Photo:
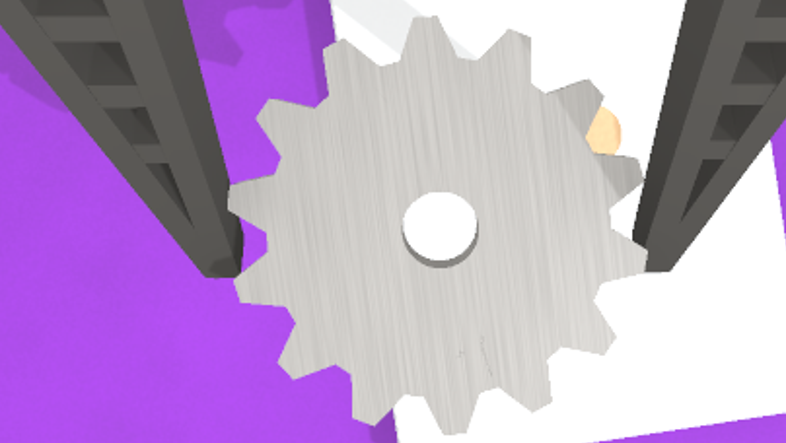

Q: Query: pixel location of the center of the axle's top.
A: (591, 134)

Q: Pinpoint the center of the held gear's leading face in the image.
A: (439, 224)

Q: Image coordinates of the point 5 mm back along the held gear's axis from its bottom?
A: (440, 228)

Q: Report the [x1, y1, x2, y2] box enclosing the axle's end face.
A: [561, 104, 622, 164]

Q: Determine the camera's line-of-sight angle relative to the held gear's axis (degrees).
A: 6°

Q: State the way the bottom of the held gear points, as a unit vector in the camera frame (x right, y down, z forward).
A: [-0.07, -0.12, 0.99]

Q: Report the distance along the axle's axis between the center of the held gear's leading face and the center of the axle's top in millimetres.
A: Can't tell exactly when looking along the axis: about 2 to 19 mm. A side view would help.

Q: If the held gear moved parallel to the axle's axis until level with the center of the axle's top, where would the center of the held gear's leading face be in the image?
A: (444, 225)

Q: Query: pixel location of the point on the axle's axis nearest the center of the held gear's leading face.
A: (600, 125)

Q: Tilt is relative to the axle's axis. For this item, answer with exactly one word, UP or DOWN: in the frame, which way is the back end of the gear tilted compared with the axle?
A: DOWN

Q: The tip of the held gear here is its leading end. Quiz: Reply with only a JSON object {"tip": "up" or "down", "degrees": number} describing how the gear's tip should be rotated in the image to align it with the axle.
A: {"tip": "down", "degrees": 6}

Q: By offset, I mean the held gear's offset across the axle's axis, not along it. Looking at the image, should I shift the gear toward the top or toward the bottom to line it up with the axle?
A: Shift it toward the top of the image.

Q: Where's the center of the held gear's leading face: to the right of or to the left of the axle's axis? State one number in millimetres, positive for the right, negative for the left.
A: -20.0

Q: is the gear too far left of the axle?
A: yes
